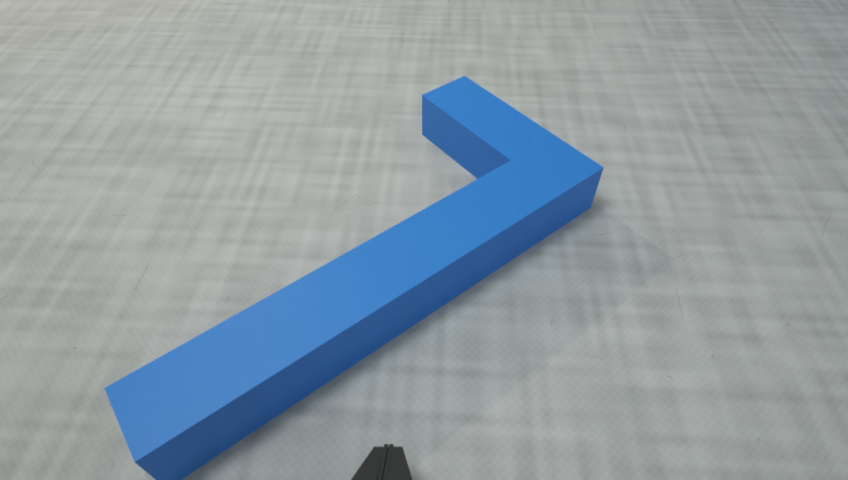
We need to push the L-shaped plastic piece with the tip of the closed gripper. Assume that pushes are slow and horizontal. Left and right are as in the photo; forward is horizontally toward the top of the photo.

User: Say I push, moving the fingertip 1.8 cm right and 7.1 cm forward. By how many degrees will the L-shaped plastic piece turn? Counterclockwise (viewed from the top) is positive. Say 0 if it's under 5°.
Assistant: 0
